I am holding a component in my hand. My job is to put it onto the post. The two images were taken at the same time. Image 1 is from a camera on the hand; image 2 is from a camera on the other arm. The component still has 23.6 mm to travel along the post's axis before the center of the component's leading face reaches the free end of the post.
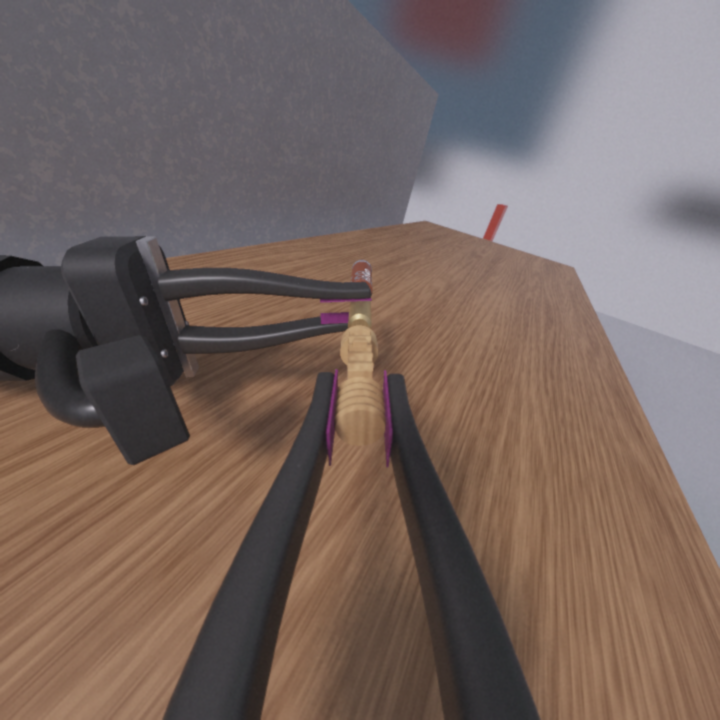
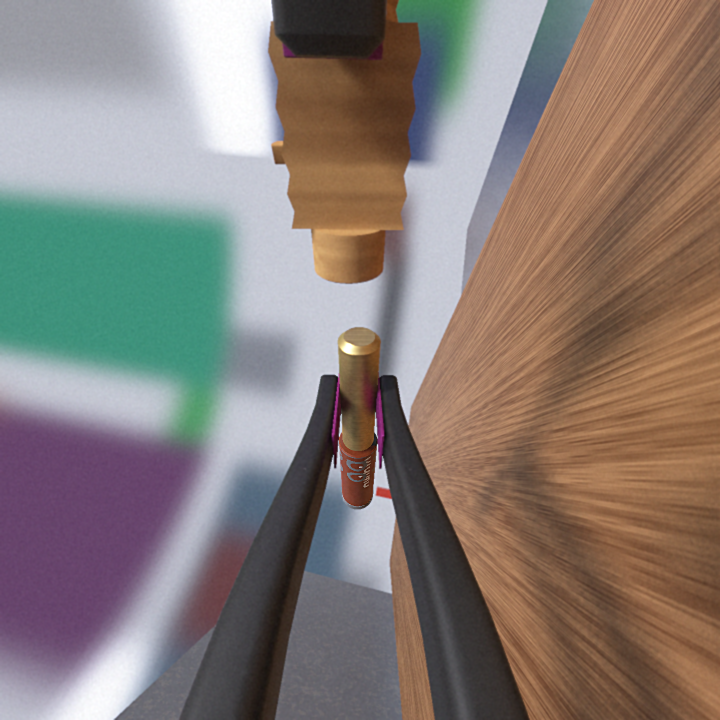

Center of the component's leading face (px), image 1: (359, 341)
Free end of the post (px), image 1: (359, 326)
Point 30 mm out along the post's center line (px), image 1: (358, 352)
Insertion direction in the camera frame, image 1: [0.02, -0.54, 0.84]
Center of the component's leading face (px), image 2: (349, 268)
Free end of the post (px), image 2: (359, 336)
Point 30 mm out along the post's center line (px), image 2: (360, 245)
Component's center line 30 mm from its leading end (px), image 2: (347, 134)
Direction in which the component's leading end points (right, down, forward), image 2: [-0.01, 0.76, 0.65]
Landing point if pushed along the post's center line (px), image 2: (350, 336)
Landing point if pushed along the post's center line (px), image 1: (359, 322)

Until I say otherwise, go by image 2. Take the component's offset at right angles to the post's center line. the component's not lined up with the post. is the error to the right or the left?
to the left

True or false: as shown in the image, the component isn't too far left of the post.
False
